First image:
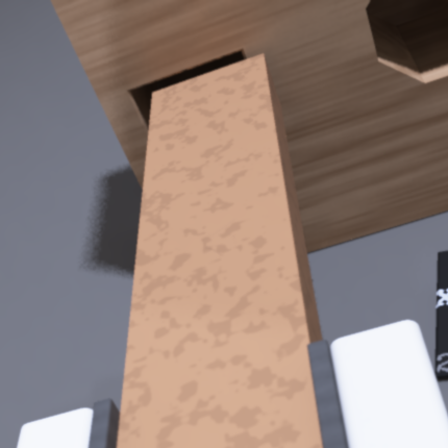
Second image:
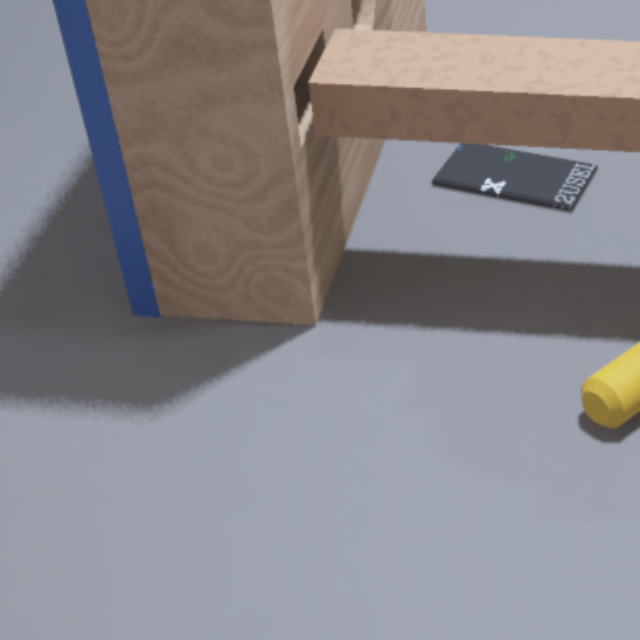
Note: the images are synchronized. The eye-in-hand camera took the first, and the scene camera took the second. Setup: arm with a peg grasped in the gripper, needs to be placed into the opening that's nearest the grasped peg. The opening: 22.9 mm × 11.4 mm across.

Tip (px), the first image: (216, 98)
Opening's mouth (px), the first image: (195, 98)
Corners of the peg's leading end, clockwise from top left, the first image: (152, 92), (263, 53), (280, 104), (173, 140)
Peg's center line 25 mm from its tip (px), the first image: (219, 161)
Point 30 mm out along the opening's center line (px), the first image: (194, 174)
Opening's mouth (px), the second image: (312, 86)
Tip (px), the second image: (325, 81)
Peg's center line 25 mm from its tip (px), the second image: (454, 87)
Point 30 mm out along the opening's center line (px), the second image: (469, 93)
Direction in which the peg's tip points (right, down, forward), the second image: [-0.99, -0.07, 0.10]
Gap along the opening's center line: 1.5 mm
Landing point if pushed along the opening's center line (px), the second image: (318, 80)
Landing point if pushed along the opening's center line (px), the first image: (216, 95)
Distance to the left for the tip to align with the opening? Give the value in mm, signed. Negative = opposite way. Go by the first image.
4.2
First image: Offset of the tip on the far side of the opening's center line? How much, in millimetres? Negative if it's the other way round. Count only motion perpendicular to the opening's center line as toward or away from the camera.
-0.5
